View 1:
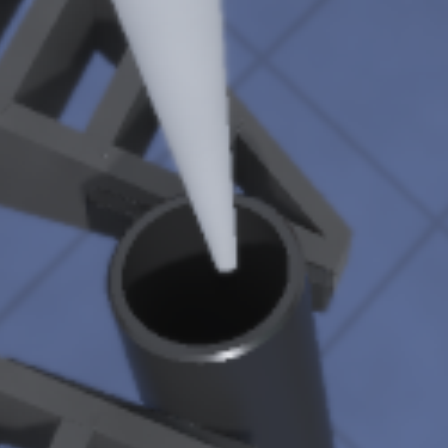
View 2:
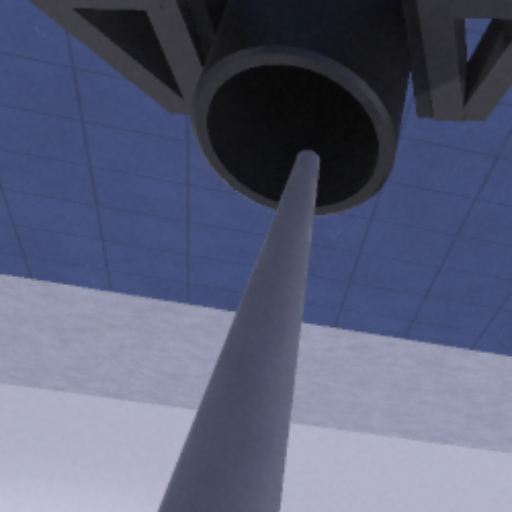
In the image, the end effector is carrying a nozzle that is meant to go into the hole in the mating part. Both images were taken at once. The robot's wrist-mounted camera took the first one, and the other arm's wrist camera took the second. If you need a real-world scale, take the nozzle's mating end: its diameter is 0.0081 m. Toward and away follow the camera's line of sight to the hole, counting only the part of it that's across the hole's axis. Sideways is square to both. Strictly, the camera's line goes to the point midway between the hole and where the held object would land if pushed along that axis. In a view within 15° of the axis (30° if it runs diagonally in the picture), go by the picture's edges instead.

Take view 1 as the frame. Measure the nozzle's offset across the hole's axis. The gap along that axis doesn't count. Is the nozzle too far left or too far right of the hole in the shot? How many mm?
Right, 1.6 mm
